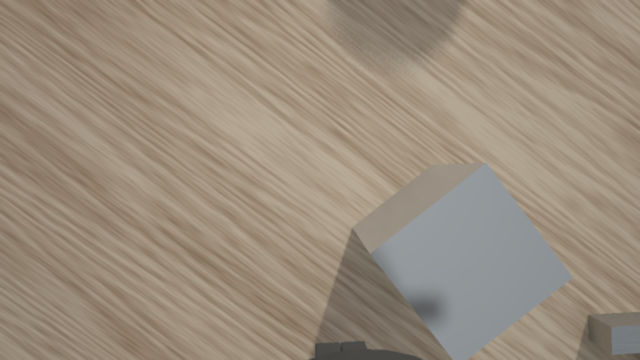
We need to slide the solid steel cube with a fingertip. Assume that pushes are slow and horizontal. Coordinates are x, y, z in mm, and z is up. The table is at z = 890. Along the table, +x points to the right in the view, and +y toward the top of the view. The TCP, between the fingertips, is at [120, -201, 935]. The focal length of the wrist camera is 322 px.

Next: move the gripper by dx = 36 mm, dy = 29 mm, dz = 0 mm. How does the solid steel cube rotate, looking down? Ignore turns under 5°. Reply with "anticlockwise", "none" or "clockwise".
none

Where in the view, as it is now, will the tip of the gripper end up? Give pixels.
[429, 278]

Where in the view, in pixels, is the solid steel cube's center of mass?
[442, 247]

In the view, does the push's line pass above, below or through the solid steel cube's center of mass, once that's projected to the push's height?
Through it
